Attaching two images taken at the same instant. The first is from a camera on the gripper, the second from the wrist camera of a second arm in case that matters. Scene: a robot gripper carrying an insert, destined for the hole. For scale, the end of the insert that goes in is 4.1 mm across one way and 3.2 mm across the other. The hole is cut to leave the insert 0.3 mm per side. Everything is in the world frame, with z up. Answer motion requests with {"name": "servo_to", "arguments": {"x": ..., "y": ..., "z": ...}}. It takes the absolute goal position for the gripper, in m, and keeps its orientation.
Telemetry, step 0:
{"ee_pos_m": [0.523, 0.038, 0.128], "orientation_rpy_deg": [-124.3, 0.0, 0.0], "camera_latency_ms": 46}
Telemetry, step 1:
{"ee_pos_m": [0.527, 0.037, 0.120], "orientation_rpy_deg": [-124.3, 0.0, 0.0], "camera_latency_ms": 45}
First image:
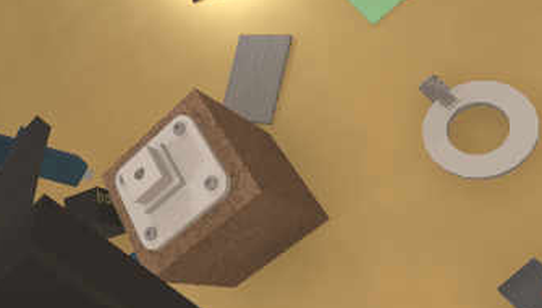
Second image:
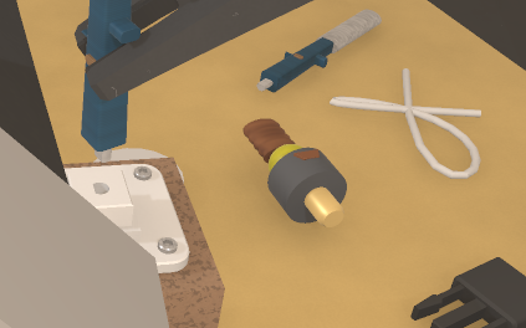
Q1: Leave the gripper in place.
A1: {"name": "servo_to", "arguments": {"x": 0.527, "y": 0.037, "z": 0.120}}
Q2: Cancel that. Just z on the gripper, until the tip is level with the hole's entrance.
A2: {"name": "servo_to", "arguments": {"x": 0.527, "y": 0.037, "z": 0.104}}
